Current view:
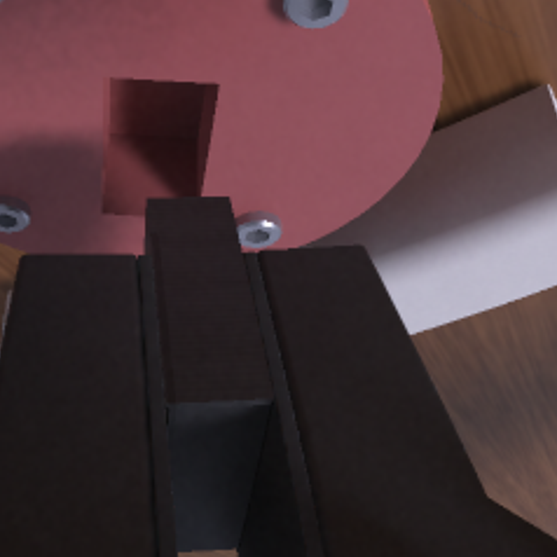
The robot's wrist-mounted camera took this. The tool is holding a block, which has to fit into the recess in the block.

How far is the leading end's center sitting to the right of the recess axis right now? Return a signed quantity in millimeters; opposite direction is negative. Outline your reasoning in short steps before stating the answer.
Leading end at (181, 279), recess at (155, 155)
Gap along the axis ≈ 16.8 mm
Pushed straight in, it lands at (184, 144)
Its miss has a component of 29.4 px to the right
Scale that way ≈ 9.11 px/mm
Offset = 29.4 / 9.11 = 3.2 mm
Answer: 3.2
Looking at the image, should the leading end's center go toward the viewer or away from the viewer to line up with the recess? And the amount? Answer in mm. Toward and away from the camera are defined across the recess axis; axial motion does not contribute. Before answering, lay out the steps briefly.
Leading end at (181, 279), recess at (155, 155)
Gap along the axis ≈ 16.8 mm
Pushed straight in, it lands at (184, 144)
Its miss has a component of 11.9 px toward the viewer
Scale that way ≈ 5.61 px/mm
Offset = 11.9 / 5.61 = 2.1 mm
Answer: 2.1 mm away
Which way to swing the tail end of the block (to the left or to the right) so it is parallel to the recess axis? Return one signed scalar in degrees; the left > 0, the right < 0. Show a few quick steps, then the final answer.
Leading end at (181, 279)
20 mm back along its center line: (202, 442)
If it were straight, that would be at (173, 476)
The difference has a component of 24.5 px to the right
At about 12.11 px/mm, that's 24.5 / 12.11 = 2.0 mm
Its tail end leans asin(2.0 / 20) = 6° that way, so its leading end points to the left
Answer: 6
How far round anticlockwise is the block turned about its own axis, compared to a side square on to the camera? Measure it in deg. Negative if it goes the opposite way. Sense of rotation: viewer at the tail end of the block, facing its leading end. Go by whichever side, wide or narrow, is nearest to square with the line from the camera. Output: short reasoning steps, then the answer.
Across its leading end, its midline runs from (142, 280) to (220, 278)
Square to the camera, that would run from (142, 285) to (220, 274)
So it's rolled about 9° clockwise
Answer: -9
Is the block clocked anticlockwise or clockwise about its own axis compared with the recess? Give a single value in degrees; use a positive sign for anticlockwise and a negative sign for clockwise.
1
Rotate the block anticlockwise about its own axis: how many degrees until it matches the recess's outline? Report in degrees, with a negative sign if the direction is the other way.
-1
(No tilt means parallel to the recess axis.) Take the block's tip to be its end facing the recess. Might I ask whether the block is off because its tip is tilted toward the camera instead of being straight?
No
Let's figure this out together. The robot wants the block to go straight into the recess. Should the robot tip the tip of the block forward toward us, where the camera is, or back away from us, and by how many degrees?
Forward toward us, 19 degrees.
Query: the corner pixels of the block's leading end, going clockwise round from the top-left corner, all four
(145, 195), (229, 194), (211, 350), (139, 352)
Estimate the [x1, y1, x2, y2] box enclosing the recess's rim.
[101, 77, 219, 219]
